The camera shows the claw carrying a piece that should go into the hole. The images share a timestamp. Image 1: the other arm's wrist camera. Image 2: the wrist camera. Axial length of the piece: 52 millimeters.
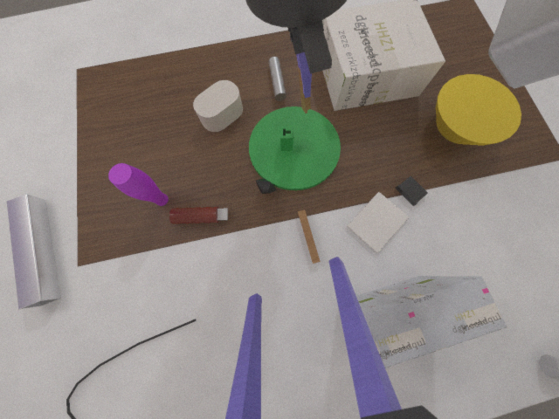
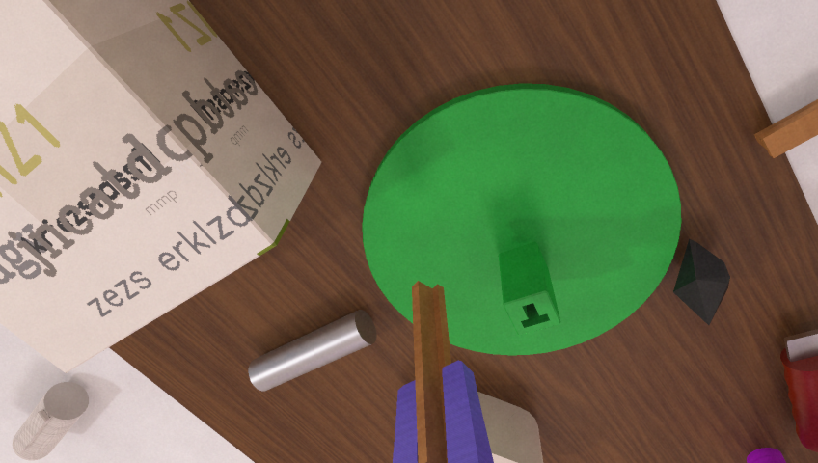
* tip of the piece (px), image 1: x=306, y=109
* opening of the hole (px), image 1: x=286, y=132
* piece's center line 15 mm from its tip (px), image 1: x=306, y=99
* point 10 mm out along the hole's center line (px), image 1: x=287, y=125
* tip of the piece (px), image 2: x=425, y=289
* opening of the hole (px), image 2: x=532, y=314
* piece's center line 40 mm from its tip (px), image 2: x=433, y=418
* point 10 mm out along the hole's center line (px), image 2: x=536, y=339
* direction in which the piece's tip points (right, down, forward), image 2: [-0.02, -0.60, 0.80]
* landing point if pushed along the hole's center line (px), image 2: x=425, y=285
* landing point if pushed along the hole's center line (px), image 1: x=306, y=110
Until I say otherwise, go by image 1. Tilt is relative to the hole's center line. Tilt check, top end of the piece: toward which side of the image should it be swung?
Right
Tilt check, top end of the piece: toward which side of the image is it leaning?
Left
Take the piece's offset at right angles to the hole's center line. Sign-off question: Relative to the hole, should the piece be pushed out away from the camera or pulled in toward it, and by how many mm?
In toward the camera, 26 mm
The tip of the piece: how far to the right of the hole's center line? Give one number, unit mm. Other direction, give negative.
17
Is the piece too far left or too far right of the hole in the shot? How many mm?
Right, 17 mm
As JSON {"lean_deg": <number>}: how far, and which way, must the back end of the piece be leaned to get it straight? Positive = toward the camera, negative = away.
{"lean_deg": -4}
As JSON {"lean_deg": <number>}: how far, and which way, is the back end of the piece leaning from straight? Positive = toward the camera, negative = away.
{"lean_deg": 4}
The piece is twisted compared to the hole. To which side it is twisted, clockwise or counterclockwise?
Counterclockwise
